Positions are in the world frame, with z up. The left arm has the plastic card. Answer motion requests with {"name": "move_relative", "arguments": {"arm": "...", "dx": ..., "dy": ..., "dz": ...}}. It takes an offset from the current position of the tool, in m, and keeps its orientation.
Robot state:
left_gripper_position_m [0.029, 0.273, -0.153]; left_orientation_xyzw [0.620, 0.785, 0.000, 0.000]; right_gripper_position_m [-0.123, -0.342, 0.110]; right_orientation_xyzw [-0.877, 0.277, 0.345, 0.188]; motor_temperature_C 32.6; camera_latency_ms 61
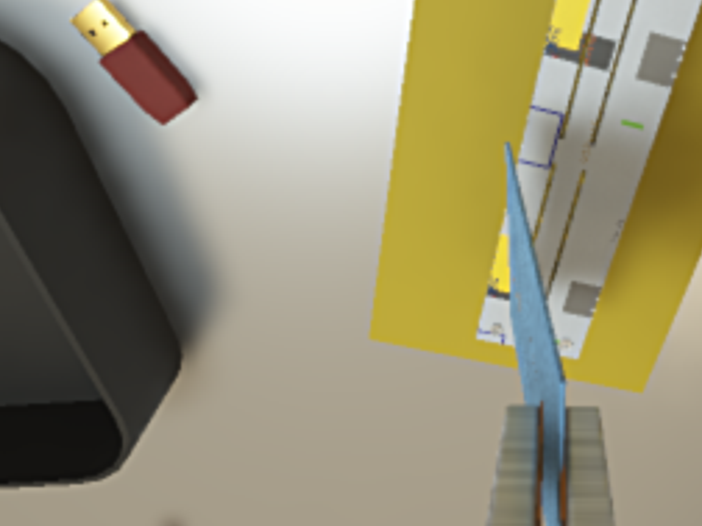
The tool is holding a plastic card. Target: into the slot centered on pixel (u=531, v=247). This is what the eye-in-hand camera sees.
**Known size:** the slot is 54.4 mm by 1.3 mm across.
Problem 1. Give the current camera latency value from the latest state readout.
61 ms
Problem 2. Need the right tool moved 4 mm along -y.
{"name": "move_relative", "arguments": {"arm": "right", "dx": 0.000, "dy": -0.004, "dz": 0.000}}
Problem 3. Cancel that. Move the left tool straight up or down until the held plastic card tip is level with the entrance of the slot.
{"name": "move_relative", "arguments": {"arm": "left", "dx": 0.000, "dy": 0.000, "dz": -0.018}}
